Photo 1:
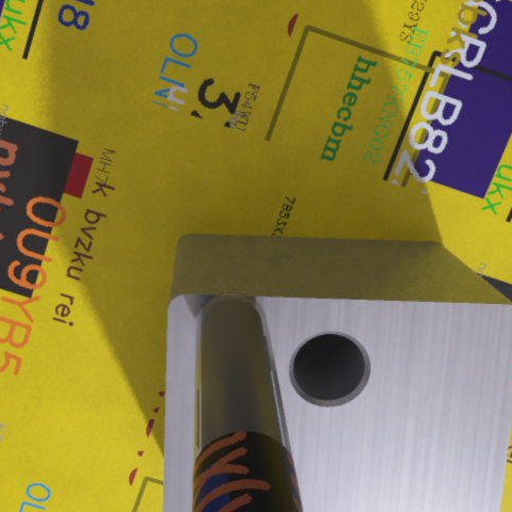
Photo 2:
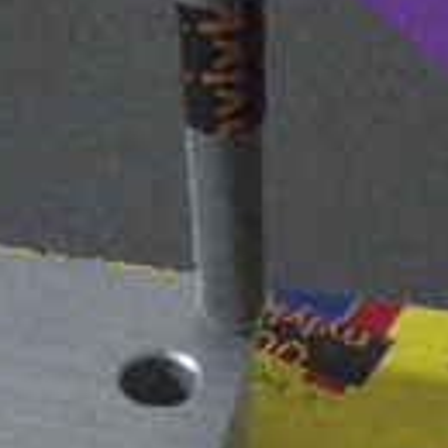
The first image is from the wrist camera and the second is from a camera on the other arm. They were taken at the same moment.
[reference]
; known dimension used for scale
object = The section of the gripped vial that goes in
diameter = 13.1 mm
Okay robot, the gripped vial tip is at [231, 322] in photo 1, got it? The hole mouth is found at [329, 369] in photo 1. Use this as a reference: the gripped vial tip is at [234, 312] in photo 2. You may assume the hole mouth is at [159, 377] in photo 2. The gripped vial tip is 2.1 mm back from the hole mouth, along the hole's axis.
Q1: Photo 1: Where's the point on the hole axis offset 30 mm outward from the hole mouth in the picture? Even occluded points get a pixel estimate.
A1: [367, 464]

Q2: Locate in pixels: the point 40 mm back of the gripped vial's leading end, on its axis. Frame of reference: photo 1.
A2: [244, 476]

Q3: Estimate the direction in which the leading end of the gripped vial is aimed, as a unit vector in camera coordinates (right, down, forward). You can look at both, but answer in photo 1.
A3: [0.00, -0.30, 0.95]

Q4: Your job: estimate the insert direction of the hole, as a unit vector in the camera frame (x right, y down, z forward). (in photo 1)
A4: [0.00, -0.19, 0.98]

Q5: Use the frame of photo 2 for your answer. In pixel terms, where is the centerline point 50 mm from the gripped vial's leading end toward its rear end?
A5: [222, 50]

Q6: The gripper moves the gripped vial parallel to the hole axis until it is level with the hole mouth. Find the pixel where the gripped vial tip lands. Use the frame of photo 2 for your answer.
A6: [233, 320]

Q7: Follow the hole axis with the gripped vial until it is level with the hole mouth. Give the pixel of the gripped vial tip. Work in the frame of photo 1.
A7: [230, 317]

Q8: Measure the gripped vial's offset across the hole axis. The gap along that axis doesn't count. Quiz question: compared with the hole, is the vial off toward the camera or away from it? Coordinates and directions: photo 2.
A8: Away from it

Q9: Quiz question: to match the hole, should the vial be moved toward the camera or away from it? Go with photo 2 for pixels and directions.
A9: Toward it

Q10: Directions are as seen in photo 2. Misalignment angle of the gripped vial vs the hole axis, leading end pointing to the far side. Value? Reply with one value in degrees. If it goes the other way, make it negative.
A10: -1

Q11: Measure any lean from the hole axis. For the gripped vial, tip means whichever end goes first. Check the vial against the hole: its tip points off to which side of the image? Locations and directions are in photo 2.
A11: Right

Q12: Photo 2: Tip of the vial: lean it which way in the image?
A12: Left

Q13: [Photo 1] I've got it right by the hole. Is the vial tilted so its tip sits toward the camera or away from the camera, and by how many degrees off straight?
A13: Tip toward the camera, 6°

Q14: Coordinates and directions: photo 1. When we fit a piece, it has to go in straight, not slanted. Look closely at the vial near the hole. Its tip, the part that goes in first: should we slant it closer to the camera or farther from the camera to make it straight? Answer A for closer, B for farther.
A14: B

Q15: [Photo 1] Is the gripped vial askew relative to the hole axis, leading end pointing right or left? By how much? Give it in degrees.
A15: right, 2°

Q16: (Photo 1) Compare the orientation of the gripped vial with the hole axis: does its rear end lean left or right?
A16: left

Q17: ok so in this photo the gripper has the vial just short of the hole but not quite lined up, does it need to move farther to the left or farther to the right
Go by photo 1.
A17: farther to the right
